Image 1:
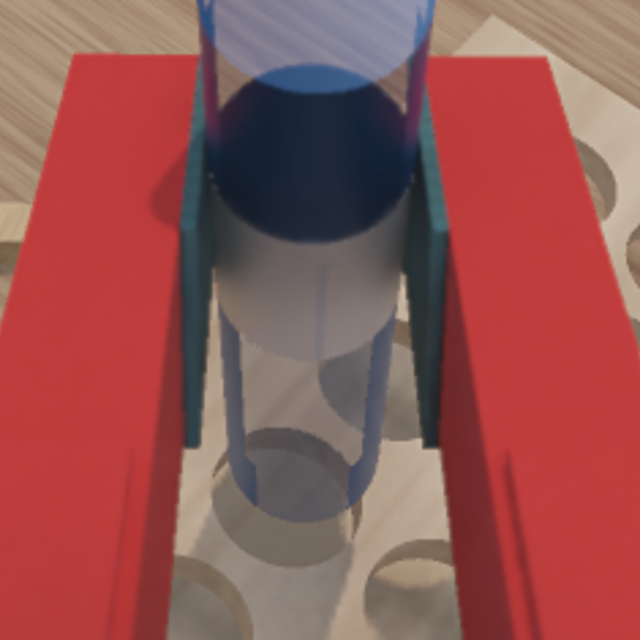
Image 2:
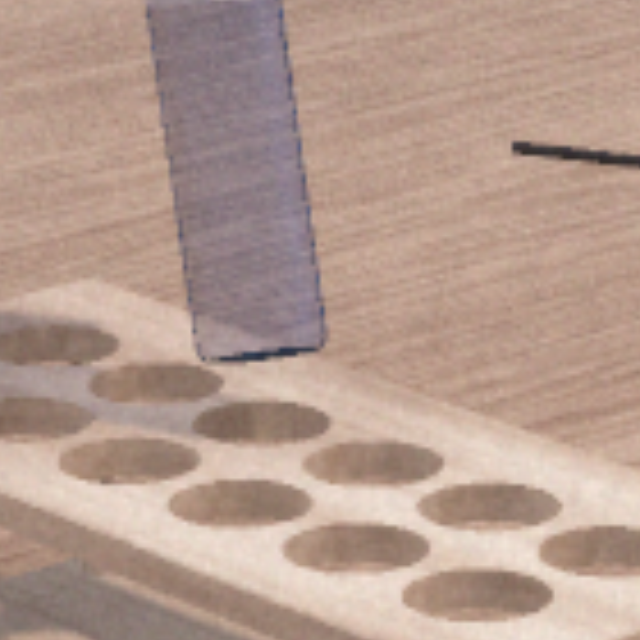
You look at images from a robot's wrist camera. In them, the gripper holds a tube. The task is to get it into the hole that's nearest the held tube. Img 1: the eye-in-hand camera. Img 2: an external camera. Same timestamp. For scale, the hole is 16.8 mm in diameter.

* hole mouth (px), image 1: (287, 495)
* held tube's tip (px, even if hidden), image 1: (303, 452)
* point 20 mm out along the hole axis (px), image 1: (326, 398)
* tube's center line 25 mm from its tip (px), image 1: (306, 354)
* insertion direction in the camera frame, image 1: [-0.20, 0.66, 0.72]
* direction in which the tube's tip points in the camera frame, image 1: [-0.01, 0.55, 0.83]
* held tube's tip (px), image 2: (263, 355)
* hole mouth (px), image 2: (261, 423)
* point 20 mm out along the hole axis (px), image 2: (256, 262)
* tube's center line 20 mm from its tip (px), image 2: (239, 187)
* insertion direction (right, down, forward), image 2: [-0.02, 0.90, 0.44]
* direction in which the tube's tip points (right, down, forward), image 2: [0.11, 0.97, 0.24]
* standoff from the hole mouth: 8 mm
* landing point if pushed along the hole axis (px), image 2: (265, 423)
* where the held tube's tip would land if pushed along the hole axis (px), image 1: (287, 491)
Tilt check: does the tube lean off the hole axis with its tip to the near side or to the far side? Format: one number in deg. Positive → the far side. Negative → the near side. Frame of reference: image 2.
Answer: -13.2
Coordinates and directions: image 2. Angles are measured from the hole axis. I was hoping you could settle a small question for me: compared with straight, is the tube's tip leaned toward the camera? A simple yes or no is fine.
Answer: Yes
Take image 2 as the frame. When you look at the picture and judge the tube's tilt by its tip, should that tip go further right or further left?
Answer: The tip should go further left.
